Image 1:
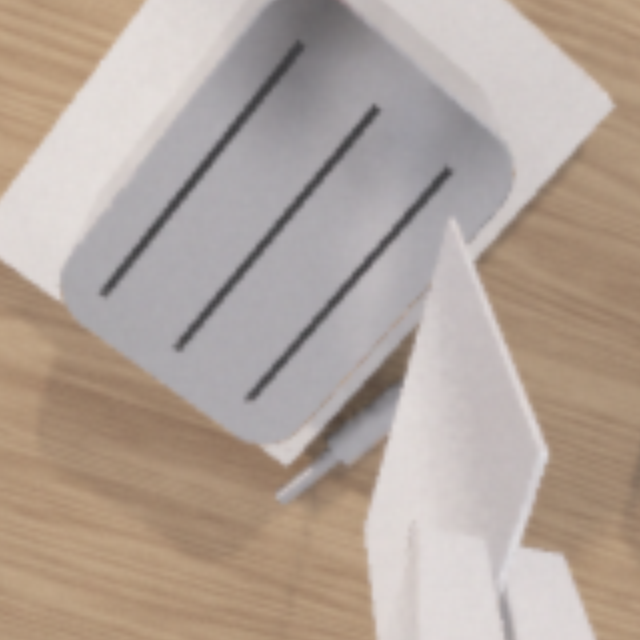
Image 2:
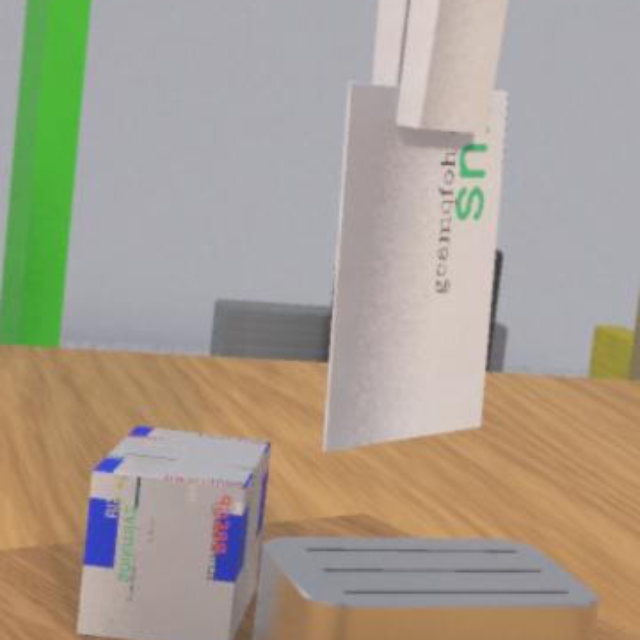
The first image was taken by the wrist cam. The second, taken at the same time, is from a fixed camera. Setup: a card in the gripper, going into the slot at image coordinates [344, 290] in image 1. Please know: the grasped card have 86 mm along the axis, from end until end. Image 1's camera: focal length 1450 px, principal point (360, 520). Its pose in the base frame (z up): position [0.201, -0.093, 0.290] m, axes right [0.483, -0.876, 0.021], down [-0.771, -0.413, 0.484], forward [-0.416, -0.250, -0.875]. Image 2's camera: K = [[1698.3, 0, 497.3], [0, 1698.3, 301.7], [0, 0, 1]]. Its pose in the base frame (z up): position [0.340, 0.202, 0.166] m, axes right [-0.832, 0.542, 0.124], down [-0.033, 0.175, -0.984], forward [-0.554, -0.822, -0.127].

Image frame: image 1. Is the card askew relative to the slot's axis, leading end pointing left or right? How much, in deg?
Left, 2°
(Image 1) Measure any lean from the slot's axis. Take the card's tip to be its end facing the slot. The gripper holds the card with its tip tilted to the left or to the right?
The tip is tilted to the left.
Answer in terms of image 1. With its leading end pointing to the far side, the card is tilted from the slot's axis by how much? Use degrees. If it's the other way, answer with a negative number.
2
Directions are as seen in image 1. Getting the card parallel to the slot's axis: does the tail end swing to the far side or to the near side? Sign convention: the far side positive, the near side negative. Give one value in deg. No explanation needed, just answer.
2
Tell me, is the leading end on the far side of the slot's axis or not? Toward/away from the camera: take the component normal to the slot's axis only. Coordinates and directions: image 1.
Yes
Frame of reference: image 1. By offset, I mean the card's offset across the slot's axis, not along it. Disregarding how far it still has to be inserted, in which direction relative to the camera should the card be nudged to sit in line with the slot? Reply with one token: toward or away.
toward
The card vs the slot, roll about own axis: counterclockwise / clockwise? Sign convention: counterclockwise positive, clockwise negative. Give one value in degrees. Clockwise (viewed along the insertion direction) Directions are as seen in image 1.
26
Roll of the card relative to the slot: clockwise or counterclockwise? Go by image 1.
Counterclockwise
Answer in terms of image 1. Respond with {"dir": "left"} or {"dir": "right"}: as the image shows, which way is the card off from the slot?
{"dir": "right"}
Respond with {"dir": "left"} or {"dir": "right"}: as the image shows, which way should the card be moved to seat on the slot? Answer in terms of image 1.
{"dir": "left"}
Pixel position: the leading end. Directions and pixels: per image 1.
(407, 380)
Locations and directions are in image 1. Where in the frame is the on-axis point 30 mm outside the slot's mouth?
(346, 357)
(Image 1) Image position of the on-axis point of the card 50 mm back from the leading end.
(438, 524)
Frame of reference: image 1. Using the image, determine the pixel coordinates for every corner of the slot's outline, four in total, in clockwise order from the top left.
(443, 168), (451, 174), (252, 402), (244, 397)
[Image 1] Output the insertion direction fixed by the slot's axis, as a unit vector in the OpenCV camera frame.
[-0.02, -0.48, 0.87]
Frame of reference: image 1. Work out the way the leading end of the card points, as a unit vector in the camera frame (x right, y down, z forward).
[-0.05, -0.46, 0.89]
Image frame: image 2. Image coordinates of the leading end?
(405, 438)
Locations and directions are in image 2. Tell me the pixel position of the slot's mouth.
(414, 550)
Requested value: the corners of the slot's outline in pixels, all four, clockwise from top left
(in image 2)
(306, 548), (514, 550), (517, 552), (308, 550)
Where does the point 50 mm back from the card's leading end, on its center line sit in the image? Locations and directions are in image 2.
(421, 237)
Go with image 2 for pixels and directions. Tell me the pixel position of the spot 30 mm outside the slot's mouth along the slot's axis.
(429, 429)
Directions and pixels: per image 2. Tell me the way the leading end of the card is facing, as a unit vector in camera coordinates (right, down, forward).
[-0.08, 0.99, 0.14]
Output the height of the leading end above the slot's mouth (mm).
25 mm
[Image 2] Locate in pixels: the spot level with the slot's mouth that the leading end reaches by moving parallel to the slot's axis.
(393, 536)
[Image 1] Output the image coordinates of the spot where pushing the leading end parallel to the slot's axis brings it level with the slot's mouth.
(400, 323)
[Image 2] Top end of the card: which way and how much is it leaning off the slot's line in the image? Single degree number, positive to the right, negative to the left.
-2°
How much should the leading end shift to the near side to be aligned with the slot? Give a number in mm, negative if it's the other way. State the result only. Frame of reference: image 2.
10
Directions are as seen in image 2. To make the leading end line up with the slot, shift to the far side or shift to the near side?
Near side
